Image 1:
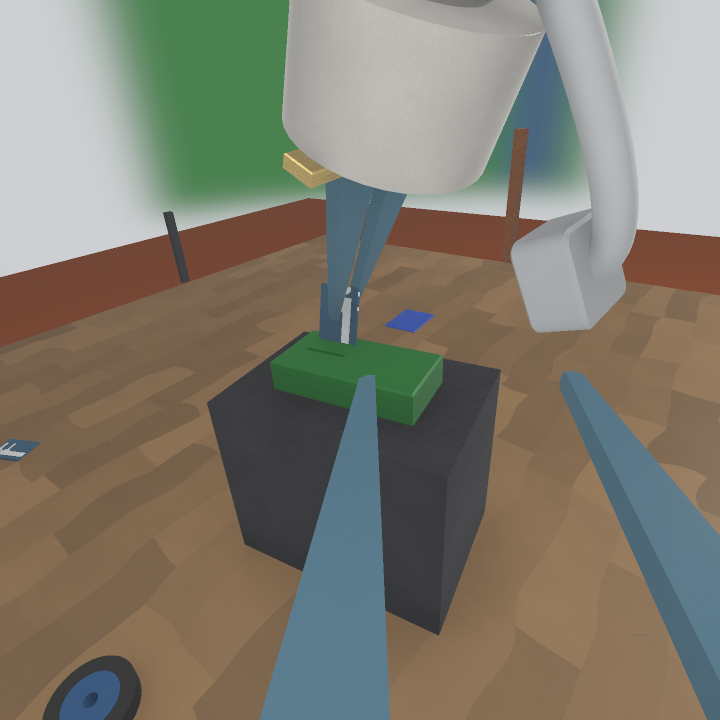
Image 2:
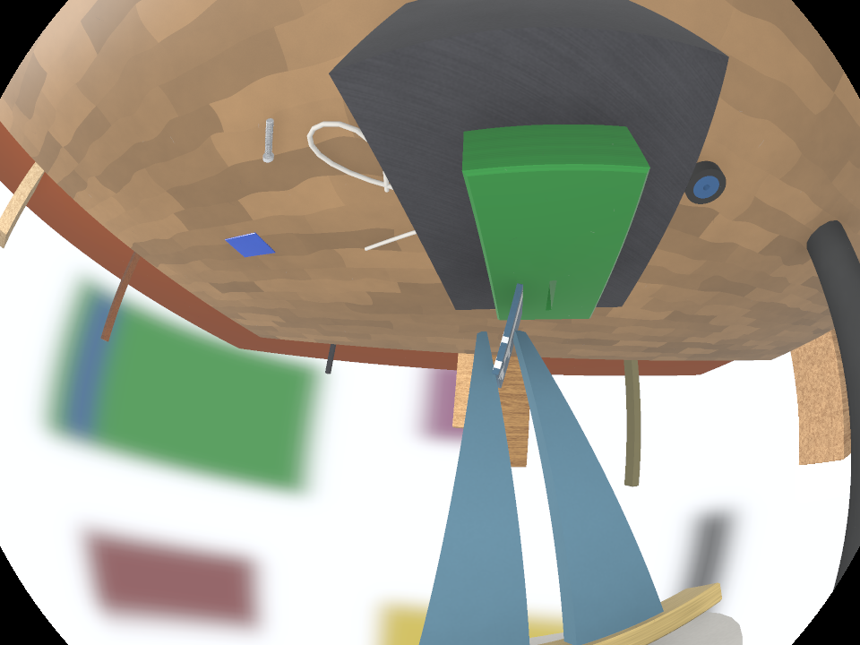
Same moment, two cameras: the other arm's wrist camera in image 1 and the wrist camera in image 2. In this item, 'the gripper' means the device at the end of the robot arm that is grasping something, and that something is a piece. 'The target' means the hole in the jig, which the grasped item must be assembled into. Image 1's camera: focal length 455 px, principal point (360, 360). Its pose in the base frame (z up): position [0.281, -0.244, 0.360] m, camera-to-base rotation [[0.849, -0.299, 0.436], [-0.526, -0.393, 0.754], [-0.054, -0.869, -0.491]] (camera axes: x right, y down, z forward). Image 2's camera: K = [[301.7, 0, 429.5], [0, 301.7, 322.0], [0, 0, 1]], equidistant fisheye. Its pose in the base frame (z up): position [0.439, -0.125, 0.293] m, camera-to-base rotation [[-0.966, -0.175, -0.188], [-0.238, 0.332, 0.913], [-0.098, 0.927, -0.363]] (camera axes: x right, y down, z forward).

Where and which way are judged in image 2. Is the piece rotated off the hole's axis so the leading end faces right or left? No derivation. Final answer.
right
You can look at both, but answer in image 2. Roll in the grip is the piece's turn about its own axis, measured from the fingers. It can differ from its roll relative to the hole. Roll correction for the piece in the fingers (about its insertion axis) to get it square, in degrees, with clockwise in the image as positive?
15°
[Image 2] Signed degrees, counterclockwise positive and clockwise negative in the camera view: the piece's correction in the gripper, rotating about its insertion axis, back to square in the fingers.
-15°
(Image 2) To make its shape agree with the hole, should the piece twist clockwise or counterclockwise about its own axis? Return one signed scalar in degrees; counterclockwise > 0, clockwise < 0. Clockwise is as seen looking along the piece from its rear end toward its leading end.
1
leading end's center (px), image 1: (337, 341)
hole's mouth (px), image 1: (325, 352)
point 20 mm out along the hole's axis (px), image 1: (321, 319)
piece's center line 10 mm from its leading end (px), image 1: (338, 324)
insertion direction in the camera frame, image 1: [0.05, 0.87, 0.49]
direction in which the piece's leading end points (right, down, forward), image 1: [-0.07, 0.96, 0.29]
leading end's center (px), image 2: (520, 299)
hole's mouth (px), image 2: (550, 296)
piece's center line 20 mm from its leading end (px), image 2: (506, 349)
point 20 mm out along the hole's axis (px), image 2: (553, 348)
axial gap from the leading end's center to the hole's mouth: 1.3 mm
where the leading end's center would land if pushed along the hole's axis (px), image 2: (519, 296)
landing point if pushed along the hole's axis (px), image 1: (337, 343)
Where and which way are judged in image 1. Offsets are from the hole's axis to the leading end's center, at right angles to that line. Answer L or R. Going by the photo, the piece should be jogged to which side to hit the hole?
L
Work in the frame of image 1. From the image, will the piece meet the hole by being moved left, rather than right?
Yes
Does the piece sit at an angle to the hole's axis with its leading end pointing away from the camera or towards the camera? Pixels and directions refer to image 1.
towards
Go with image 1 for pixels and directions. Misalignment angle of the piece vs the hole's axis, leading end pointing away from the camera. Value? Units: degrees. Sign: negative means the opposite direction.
-12
